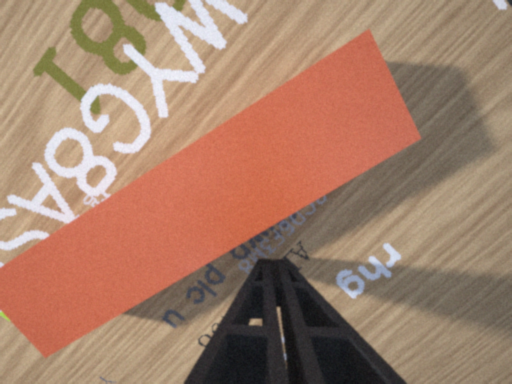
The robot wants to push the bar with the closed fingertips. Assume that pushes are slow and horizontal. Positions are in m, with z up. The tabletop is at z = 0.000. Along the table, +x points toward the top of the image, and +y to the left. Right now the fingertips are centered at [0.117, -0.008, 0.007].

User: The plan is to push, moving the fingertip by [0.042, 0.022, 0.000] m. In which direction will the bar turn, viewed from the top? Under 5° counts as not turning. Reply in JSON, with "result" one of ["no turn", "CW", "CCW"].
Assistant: {"result": "CCW"}
